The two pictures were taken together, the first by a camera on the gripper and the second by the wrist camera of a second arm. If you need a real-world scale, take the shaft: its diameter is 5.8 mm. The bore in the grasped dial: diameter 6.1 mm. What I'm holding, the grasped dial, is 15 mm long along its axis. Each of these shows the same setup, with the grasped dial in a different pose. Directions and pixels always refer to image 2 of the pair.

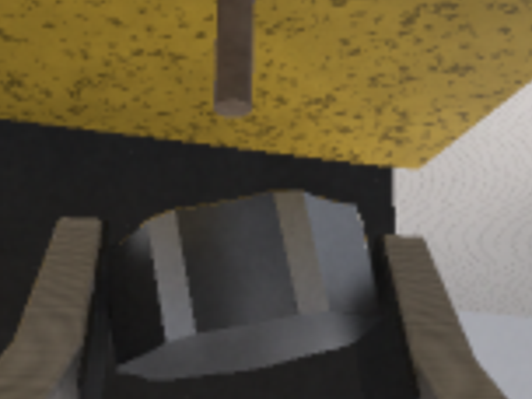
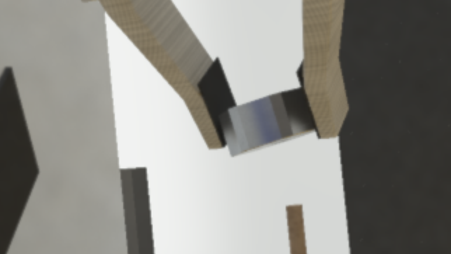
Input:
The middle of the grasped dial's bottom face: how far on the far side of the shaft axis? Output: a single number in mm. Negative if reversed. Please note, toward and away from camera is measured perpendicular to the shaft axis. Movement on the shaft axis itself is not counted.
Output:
-5.8

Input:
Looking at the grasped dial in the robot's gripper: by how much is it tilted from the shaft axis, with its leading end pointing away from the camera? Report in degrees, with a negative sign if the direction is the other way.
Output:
-3.1

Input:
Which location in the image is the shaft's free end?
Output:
(293, 205)

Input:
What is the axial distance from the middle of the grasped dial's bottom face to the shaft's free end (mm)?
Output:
22.6 mm

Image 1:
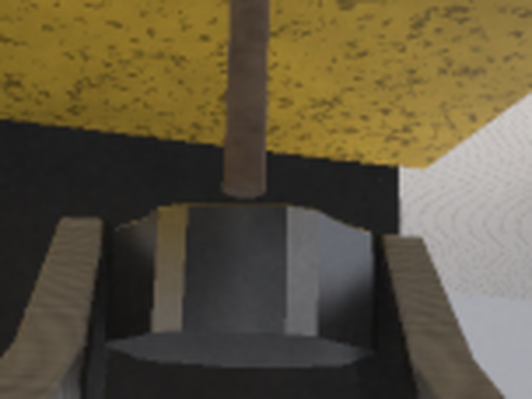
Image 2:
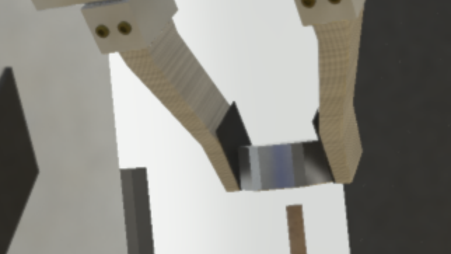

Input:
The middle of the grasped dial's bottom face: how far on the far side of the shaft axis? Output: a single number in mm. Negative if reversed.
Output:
0.0

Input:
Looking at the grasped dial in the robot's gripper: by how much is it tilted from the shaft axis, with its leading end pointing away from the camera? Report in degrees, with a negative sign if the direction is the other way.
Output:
0.0

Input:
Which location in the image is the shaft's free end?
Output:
(293, 205)

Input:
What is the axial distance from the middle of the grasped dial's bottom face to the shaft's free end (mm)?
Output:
7.2 mm
